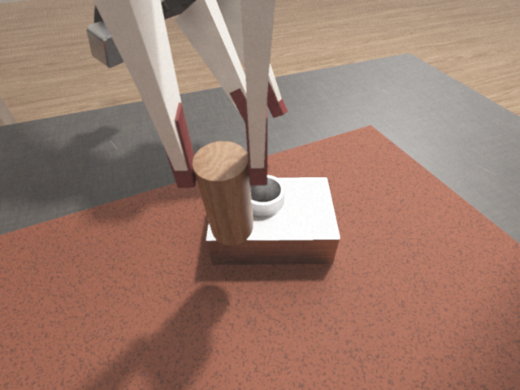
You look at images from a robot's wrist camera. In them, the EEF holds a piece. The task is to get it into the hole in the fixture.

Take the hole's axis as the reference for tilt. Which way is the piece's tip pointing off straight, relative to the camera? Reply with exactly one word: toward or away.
away
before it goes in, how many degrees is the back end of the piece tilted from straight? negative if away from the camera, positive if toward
+5.6°
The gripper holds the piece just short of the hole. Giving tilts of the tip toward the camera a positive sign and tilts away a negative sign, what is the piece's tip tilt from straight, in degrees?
-5.6°
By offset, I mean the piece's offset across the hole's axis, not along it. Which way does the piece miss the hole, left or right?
left
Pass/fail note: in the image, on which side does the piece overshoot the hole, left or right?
Left
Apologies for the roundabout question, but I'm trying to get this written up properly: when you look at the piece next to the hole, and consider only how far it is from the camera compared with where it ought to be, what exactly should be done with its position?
Move it farther from the camera
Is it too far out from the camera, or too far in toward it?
Too far in toward the camera, 39 mm.
